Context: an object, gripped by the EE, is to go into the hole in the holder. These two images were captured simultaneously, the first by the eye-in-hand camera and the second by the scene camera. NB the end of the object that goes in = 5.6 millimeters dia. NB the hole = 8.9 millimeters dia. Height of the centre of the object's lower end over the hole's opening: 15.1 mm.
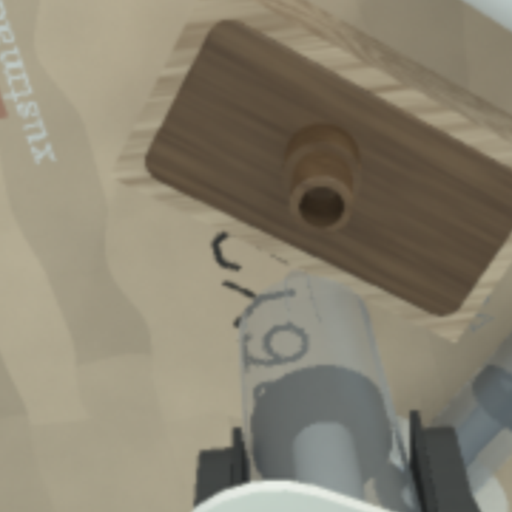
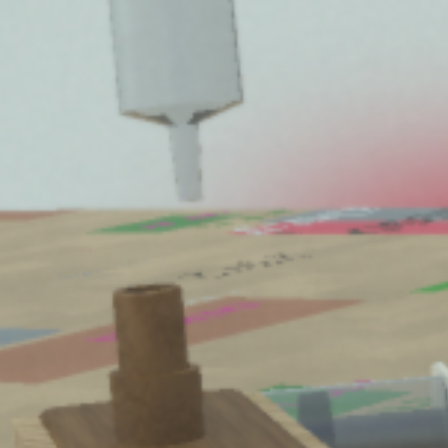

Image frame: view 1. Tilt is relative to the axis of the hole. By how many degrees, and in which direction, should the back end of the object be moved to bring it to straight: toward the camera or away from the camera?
4.2°, toward the camera
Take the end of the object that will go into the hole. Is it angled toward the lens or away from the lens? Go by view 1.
Toward the lens
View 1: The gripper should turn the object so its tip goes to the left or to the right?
So the tip goes to the right.
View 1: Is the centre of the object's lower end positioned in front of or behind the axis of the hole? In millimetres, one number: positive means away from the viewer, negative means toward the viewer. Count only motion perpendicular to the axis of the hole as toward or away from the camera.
8.5
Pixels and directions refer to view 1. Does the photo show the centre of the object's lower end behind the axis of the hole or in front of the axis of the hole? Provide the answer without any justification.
Behind
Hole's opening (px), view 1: [321, 207]
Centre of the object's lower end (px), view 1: [297, 279]
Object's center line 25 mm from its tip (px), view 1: [309, 360]
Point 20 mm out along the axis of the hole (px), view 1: [321, 251]
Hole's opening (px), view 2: [146, 288]
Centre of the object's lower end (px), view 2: [190, 201]
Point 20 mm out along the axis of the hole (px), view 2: [136, 179]
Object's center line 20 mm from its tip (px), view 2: [179, 92]
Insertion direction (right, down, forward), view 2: [0.10, 0.99, 0.06]
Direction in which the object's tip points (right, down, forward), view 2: [0.09, 0.99, -0.08]
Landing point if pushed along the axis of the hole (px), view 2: [198, 283]
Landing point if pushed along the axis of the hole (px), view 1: [299, 244]
